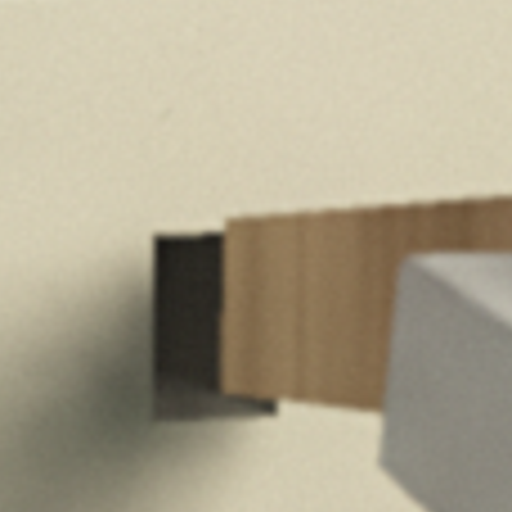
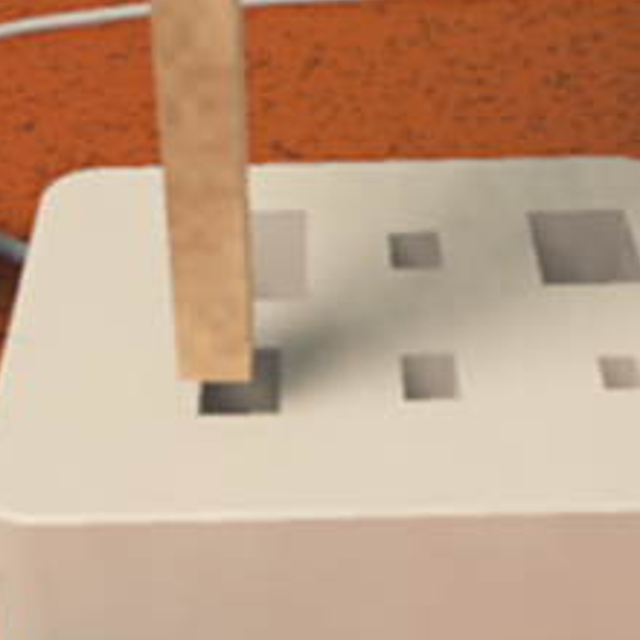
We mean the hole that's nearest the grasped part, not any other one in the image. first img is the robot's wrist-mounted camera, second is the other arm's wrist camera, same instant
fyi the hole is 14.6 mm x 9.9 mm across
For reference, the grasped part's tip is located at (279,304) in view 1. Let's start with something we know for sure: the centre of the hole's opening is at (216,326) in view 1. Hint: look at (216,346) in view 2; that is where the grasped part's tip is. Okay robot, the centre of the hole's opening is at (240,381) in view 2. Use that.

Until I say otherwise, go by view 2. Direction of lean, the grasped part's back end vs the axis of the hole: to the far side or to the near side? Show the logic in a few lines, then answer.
If it were straight, the grasped part would be seen about 57° from end-on
It's seen about 52° from end-on
Its back end leans 57 - 52 = 5° to the near side, so its tip points to the far side
Answer: Near side
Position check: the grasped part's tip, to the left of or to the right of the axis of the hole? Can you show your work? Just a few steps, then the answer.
Tip at (216,346), hole at (240,381)
Gap along the axis ≈ 6.5 mm
Pushed straight in, it lands at (219,391)
Its miss has a component of 21.0 px left
Scale that way ≈ 8.27 px/mm
Offset = 21.0 / 8.27 = 2.5 mm
Answer: Left
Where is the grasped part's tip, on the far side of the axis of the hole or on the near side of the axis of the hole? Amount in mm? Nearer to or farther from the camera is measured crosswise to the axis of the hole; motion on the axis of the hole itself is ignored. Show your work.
View 2: tip at (216,346), hole at (240,381)
View 1: tip at (279,304), hole at (216,326)
Let g be the gap along the axis, d the offset away from view 2's camera, and s the offset to the right in view 2
s ≈ -2.5 mm
In view 2 it looks 4.2 mm out along the axis: 0.83 g + 0.55 d = 4.2
In view 1 it looks -2.9 mm across the axis (down is positive): 0.92 d + 0.39 s = -2.9
Solving: g = 6.4 mm, d = -2.1 mm
Answer: Near side, 2.1 mm
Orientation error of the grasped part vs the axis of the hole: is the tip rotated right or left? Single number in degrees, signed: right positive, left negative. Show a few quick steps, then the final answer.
Tip at (216,346)
30 mm back along its center line: (204,128)
If it were straight, that would be at (203,115)
The difference has a component of 0.2 px right
At about 9.2 px/mm, that's 0.2 / 9.2 = 0.0 mm
Its back end leans asin(0.0 / 30) = 0° that way
Answer: 0
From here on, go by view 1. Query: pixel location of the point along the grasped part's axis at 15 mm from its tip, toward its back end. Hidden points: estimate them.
(360,306)
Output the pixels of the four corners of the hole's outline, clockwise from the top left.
(152,234), (281,228), (278,417), (151,422)
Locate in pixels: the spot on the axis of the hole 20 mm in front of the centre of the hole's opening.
(317,358)
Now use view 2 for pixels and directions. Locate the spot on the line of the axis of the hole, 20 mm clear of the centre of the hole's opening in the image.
(232,237)
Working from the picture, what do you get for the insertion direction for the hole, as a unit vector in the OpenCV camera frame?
[0.03, 0.84, 0.54]
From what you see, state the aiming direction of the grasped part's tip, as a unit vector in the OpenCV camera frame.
[0.02, 0.79, 0.62]
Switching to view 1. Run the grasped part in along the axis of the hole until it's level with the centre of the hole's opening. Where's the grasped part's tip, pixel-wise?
(247,296)
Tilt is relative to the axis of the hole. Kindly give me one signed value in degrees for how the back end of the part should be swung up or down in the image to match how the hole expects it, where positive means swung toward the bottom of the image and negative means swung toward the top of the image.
+5°
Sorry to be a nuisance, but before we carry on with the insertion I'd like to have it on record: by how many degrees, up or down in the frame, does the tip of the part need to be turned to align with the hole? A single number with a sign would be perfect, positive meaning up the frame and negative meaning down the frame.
+5°
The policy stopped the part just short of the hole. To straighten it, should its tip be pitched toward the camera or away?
Its tip should be pitched toward the camera.
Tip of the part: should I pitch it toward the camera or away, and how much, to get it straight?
Toward, 2°
